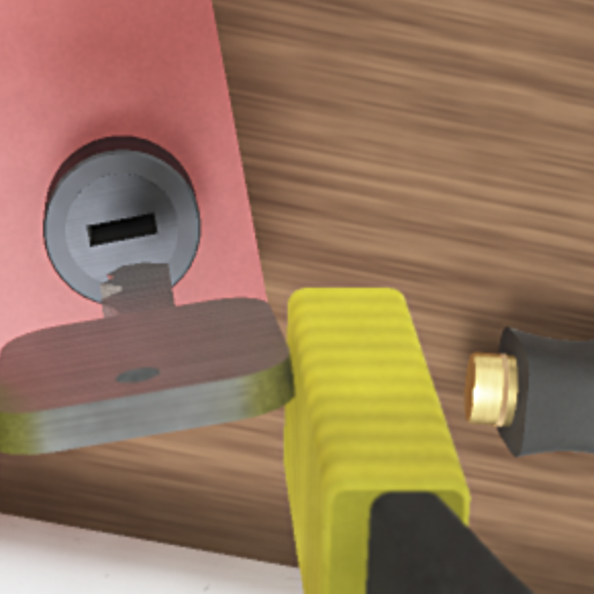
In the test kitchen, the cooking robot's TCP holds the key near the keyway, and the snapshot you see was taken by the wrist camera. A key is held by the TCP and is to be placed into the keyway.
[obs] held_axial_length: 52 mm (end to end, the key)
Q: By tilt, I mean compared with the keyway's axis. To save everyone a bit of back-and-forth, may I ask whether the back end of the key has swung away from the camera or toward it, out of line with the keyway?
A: Toward
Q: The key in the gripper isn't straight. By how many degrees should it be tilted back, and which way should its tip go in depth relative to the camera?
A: 6°, tip toward the camera
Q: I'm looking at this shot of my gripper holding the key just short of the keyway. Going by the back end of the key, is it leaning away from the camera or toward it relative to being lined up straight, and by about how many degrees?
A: Toward the camera, 6°
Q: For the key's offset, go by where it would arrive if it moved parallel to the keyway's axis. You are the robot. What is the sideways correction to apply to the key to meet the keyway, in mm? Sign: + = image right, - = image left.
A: -1 mm
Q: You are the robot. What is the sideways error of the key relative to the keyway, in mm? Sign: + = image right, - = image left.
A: +1 mm
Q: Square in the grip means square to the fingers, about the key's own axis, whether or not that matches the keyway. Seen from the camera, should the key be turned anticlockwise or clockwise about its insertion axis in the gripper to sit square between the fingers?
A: Clockwise
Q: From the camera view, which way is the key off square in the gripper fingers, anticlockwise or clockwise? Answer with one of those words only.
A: anticlockwise
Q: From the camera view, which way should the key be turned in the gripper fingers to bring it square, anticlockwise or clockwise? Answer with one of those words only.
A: clockwise
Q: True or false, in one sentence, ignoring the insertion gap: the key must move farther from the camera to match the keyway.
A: False, it must not move farther from the camera.
